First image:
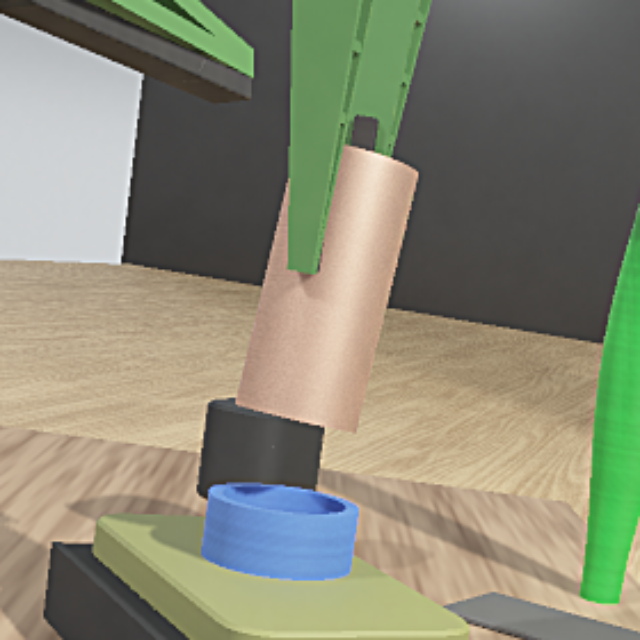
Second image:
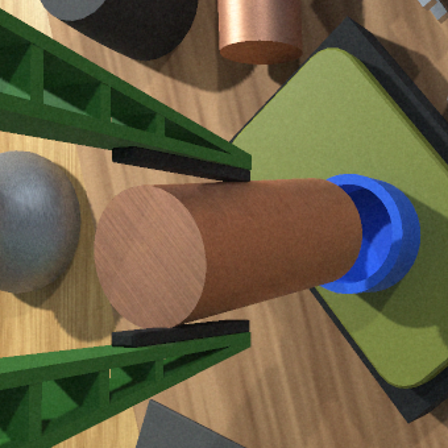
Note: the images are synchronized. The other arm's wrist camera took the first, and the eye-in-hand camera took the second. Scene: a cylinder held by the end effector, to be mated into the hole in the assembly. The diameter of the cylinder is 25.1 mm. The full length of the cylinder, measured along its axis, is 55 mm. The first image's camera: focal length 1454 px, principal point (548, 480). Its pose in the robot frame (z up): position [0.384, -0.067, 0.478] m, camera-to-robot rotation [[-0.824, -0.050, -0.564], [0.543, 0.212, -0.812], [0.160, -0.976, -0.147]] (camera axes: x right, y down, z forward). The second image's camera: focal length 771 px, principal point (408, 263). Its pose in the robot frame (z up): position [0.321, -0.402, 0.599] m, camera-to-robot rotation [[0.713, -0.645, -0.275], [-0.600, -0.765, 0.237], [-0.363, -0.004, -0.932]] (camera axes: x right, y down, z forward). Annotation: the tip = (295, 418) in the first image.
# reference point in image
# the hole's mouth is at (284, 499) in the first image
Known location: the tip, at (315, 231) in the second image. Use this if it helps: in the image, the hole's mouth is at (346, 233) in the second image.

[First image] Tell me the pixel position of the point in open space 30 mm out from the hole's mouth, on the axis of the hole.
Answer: (304, 355)

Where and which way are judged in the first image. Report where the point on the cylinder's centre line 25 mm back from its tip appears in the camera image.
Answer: (324, 299)

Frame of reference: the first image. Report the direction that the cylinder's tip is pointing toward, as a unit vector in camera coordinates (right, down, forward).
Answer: [-0.24, 0.97, 0.03]

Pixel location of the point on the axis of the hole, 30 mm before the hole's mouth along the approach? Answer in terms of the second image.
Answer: (287, 228)

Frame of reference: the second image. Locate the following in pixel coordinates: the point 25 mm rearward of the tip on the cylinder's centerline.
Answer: (251, 241)

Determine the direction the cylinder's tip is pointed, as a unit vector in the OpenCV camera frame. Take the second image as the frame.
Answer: [0.42, -0.12, 0.90]

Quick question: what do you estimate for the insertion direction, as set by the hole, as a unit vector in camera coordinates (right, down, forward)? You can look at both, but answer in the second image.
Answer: [0.36, 0.00, 0.93]

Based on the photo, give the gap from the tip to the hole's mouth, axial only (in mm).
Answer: 17 mm

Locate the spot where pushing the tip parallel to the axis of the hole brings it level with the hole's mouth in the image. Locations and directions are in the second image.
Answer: (346, 234)

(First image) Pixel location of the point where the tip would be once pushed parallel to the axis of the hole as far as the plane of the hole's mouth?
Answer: (284, 499)

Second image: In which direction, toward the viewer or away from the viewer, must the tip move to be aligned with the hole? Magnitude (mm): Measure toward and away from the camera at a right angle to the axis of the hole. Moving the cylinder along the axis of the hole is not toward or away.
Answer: 0 mm

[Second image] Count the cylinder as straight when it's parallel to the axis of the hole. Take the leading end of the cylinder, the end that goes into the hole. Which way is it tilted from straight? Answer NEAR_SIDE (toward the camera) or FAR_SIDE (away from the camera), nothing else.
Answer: NEAR_SIDE

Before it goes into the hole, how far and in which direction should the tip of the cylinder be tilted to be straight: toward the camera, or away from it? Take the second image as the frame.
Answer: 3° away from the camera

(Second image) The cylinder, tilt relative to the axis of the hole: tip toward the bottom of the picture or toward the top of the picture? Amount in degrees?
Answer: up, 8 degrees

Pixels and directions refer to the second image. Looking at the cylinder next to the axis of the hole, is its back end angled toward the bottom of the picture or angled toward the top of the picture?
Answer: down
